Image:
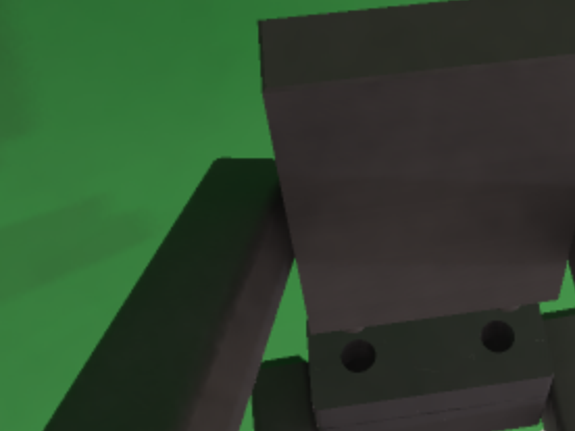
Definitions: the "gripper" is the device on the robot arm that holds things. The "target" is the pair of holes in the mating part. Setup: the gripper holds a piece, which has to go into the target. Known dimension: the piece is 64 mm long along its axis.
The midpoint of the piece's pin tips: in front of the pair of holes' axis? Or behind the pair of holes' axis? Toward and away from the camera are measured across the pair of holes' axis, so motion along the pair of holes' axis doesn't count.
in front

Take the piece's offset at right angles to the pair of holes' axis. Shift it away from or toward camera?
Away

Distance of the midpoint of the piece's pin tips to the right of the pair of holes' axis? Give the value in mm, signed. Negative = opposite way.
0.1

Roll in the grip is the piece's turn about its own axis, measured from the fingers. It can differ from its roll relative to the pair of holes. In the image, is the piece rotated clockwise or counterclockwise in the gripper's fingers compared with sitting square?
counterclockwise
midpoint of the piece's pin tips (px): x=430, y=309
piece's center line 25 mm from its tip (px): x=432, y=226
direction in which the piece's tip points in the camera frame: [-0.02, 0.61, 0.79]
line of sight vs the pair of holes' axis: 24°
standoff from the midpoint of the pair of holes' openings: 18.7 mm
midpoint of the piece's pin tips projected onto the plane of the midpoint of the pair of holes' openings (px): x=428, y=359
